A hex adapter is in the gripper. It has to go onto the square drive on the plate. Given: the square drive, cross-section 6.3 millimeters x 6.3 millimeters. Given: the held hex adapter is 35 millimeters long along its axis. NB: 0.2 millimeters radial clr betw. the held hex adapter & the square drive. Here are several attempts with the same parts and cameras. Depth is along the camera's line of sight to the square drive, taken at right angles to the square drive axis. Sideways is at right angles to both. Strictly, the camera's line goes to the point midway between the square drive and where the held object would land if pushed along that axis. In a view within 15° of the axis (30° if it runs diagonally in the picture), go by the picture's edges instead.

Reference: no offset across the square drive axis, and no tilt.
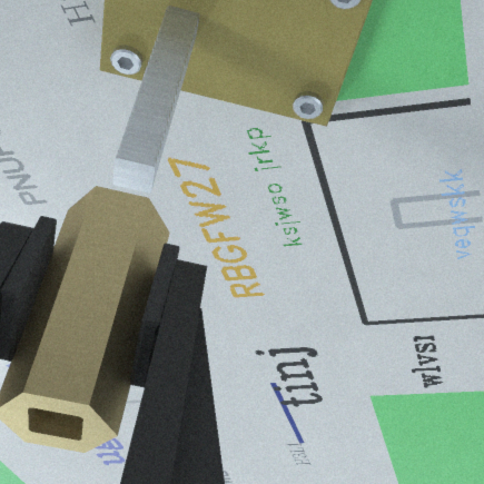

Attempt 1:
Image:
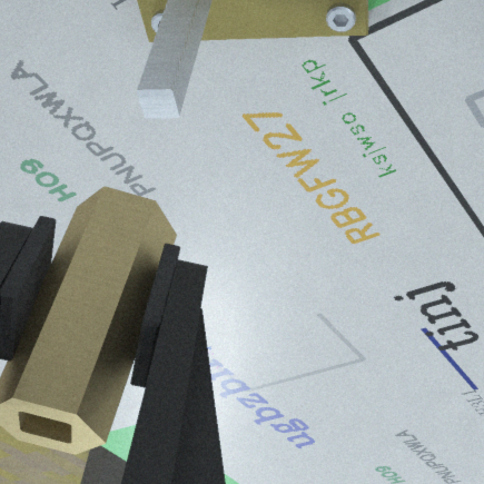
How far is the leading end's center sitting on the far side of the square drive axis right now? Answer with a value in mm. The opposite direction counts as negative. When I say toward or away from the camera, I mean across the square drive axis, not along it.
1.1
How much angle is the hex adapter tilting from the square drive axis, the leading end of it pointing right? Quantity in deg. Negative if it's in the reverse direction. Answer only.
4
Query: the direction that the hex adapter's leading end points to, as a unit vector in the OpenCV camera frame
[0.17, -0.78, 0.61]

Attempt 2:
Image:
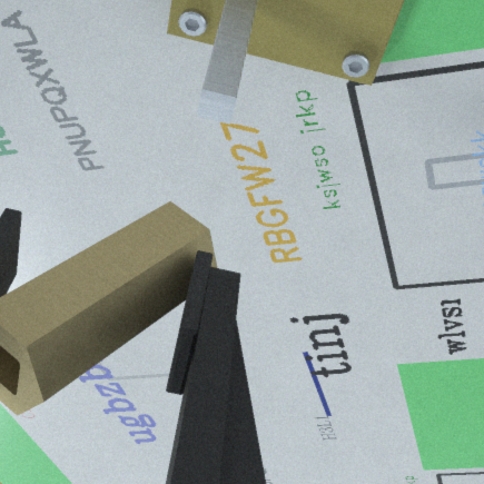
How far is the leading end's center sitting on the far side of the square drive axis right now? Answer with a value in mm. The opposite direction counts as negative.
1.8
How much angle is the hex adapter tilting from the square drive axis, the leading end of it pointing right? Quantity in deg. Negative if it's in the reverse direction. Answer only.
32
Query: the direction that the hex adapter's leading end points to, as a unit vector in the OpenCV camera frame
[0.53, -0.41, 0.74]

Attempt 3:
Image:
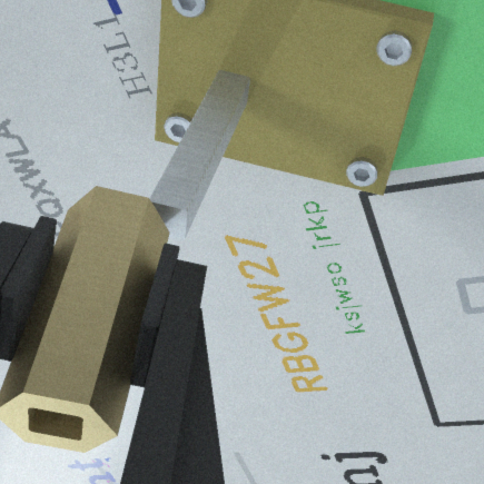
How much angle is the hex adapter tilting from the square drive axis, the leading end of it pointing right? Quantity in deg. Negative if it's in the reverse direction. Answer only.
-9
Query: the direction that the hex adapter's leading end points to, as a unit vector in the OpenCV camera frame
[0.08, -0.75, 0.65]

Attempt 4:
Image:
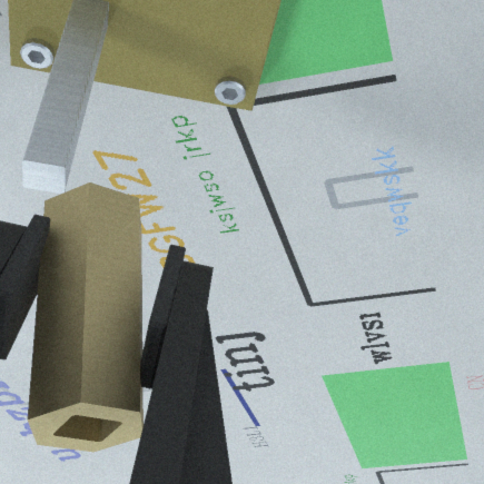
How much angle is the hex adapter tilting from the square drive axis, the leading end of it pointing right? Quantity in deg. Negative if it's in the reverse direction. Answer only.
-8
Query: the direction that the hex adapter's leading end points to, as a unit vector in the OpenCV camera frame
[-0.12, -0.81, 0.58]

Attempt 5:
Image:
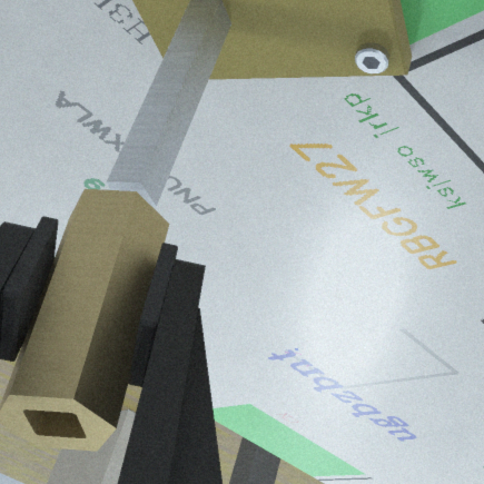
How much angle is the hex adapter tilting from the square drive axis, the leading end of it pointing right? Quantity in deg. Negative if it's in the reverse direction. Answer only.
-5
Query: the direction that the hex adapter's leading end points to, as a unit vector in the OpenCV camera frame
[0.08, -0.75, 0.65]

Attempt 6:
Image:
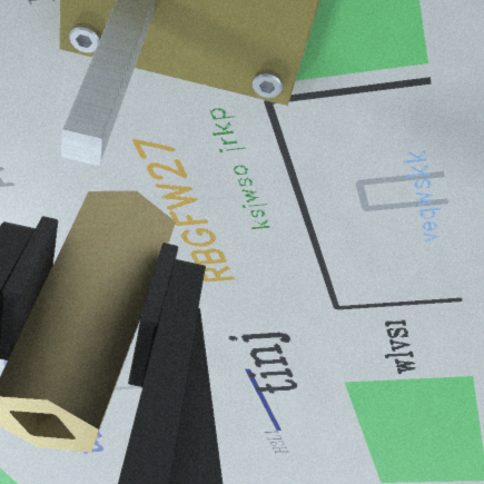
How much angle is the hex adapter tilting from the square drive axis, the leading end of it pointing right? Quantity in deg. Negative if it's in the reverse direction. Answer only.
5
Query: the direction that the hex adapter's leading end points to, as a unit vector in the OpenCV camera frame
[0.18, -0.76, 0.63]

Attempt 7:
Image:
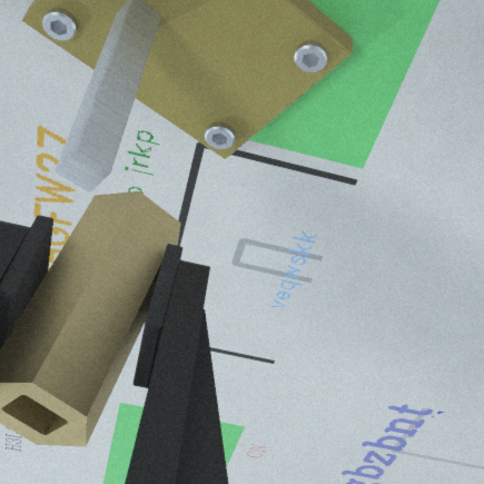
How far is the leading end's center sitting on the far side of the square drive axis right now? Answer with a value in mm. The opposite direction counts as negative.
3.9
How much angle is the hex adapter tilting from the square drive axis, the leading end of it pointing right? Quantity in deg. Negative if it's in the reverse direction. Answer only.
10
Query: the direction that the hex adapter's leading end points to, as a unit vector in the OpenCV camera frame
[0.22, -0.69, 0.68]
